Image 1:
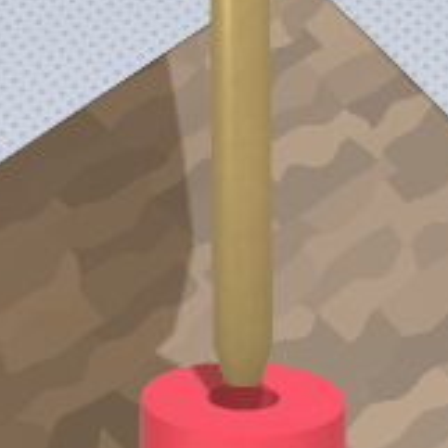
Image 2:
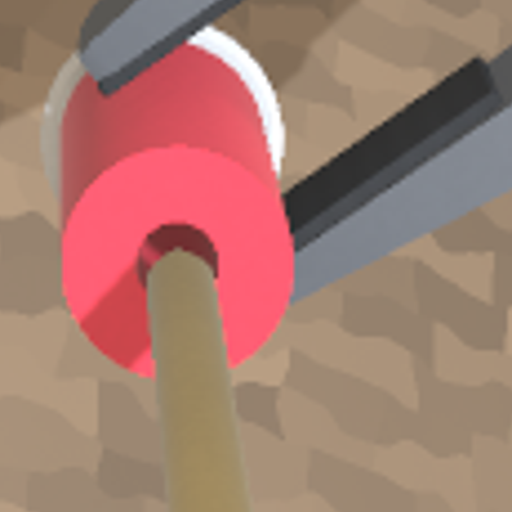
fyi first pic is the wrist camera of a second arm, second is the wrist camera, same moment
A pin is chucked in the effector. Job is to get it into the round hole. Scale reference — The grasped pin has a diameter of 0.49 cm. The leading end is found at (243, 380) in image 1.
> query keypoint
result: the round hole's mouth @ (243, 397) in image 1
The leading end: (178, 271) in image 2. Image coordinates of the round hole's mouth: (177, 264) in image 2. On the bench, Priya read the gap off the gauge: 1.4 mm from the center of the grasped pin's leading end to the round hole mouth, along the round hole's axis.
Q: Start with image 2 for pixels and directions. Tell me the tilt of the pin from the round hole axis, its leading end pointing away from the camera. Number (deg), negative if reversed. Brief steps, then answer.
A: If it were straight, the pin would be seen about 21° from end-on
It's seen about 21° from end-on
Its back end leans 21 - 21 = 0°
So: 0

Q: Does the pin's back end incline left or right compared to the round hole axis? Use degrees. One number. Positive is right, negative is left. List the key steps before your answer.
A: Leading end at (178, 271)
30 mm back along its center line: (204, 466)
If it were straight, that would be at (203, 460)
The difference has a component of 0.5 px right
At about 16.9 px/mm, that's 0.5 / 16.9 = 0.0 mm
Its back end leans asin(0.0 / 30) = 0° that way
So: 0
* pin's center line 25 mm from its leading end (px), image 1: (240, 71)
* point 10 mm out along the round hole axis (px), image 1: (243, 274)
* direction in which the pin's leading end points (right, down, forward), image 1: [0.01, 1.00, 0.02]
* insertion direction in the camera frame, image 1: [0.00, 1.00, 0.03]
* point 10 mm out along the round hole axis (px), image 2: (184, 319)
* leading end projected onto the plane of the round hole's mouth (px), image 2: (177, 263)
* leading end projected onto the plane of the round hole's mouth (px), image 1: (243, 397)
